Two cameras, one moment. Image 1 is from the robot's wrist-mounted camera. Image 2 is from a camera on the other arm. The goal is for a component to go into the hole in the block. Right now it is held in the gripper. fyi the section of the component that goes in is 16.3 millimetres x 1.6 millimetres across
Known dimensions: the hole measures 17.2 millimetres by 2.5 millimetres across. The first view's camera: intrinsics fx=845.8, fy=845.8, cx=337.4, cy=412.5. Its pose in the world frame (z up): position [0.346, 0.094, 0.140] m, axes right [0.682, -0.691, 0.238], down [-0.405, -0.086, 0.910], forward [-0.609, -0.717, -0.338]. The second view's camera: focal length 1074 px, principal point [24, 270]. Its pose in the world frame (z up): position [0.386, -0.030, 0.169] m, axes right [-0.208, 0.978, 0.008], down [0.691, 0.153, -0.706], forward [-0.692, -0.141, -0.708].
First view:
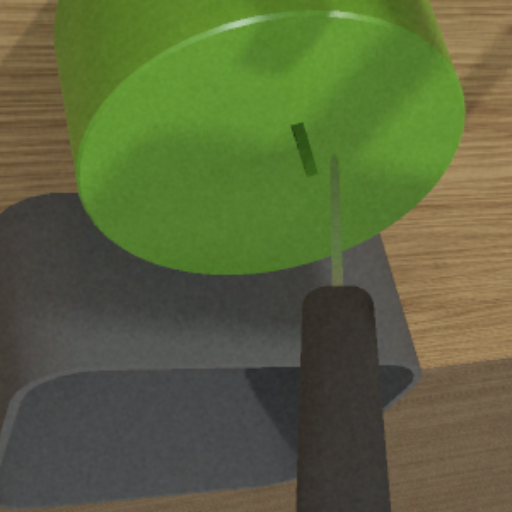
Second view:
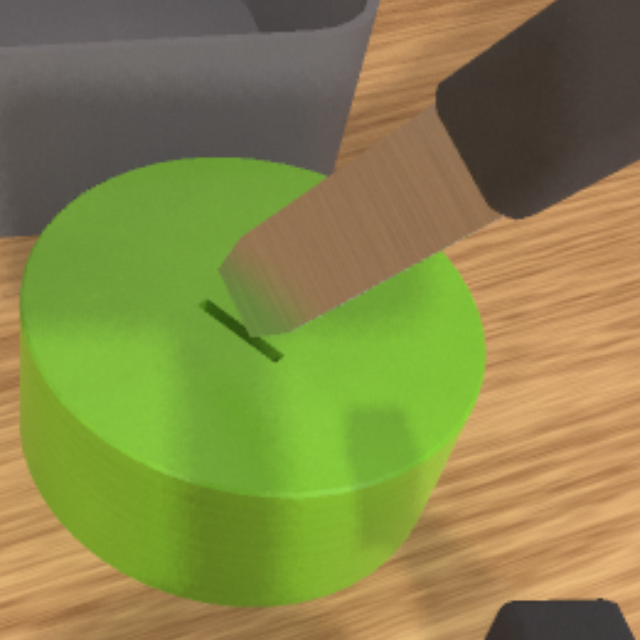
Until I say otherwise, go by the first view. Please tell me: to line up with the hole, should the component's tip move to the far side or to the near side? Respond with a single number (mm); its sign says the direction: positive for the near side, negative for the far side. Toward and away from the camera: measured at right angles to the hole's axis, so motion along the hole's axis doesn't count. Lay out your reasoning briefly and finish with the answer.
The first view: tip at [334, 184], hole at [305, 151]
The second view: tip at [236, 302], hole at [240, 330]
Let g be the gap along the axis, d the offset away from the first view's camera, and s the offset to the right in the first view
s ≈ 3.9 mm
In the first view it looks 7.5 mm out along the axis: 0.8 g + 0.6 d - 0.01 s = 7.5
In the second view it looks -1.6 mm across the axis (right is positive): -0.85 d - 0.52 s = -1.6
Solving: g = 9.8 mm, d = -0.5 mm
=> -0.5

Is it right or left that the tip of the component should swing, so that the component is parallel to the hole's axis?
left

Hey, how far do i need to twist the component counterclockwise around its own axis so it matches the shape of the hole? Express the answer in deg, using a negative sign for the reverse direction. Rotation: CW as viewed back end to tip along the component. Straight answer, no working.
11

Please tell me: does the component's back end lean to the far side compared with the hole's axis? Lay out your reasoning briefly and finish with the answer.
If it were straight, the component would be seen about 56° from end-on
It's seen about 26° from end-on
Its back end leans 56 - 26 = 30° to the near side, so its tip points to the far side
=> no
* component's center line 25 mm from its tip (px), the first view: [336, 249]
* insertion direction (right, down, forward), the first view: [-0.24, -0.91, 0.34]
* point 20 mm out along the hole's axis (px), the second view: [259, 244]
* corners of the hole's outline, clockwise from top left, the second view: [197, 305], [206, 298], [285, 355], [275, 363]
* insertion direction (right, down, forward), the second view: [-0.01, 0.71, 0.71]
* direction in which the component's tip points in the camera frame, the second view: [-0.43, 0.39, 0.82]
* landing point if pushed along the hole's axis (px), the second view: [227, 343]
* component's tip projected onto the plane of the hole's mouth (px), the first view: [323, 143]

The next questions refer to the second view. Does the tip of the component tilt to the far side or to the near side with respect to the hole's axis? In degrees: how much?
11° to the far side

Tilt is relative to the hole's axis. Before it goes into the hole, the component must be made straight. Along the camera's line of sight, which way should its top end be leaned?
Away from the camera
